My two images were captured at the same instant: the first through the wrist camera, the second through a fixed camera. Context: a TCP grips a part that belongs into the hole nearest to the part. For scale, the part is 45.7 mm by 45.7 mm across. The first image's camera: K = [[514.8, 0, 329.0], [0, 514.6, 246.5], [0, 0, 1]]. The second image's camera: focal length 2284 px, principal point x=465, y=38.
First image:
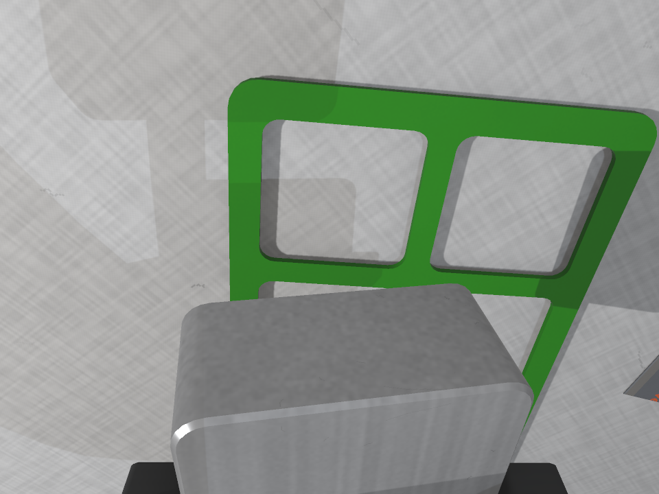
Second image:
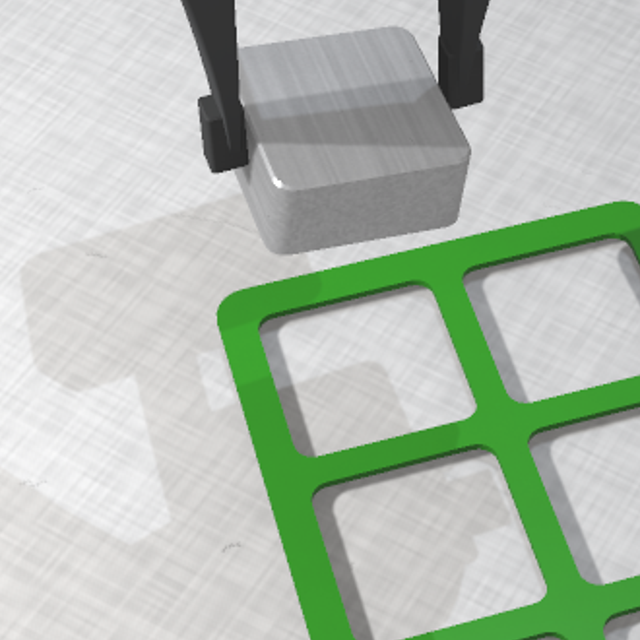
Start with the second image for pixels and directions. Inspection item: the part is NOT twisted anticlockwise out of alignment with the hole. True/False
False
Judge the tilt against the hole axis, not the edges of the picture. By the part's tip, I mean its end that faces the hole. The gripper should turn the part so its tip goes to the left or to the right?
So the tip goes to the right.
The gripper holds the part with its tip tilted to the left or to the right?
The tip is tilted to the left.
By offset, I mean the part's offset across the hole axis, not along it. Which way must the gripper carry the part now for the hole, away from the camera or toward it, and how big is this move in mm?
Away from the camera, 0.9 mm.
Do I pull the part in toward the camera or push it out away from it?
Push it out away from the camera, 0.9 mm.
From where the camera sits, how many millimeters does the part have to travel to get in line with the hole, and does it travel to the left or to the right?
4.6 mm, to the right
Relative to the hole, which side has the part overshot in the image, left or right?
Left
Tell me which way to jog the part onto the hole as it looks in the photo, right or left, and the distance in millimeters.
Right, 4.6 millimeters
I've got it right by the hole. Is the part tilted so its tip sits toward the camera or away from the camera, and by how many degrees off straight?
Tip toward the camera, 2°
